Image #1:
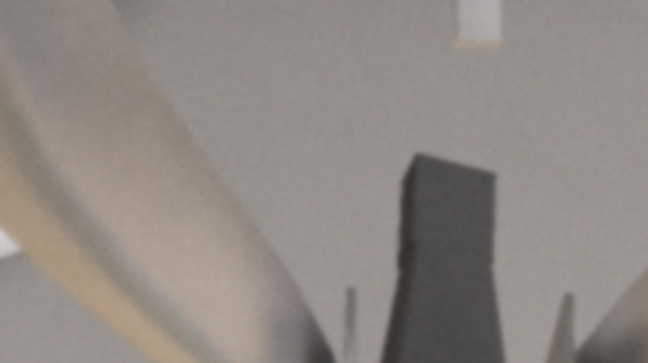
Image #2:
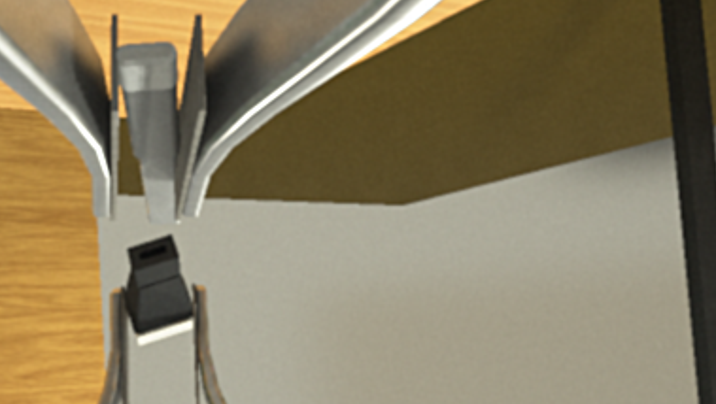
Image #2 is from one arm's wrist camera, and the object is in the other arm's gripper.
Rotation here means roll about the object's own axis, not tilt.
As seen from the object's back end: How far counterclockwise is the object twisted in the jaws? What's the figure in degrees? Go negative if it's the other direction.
-17

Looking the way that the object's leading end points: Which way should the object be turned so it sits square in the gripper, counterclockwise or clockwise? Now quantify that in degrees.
Counterclockwise, 17°

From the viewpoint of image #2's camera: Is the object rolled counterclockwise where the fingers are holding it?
Yes
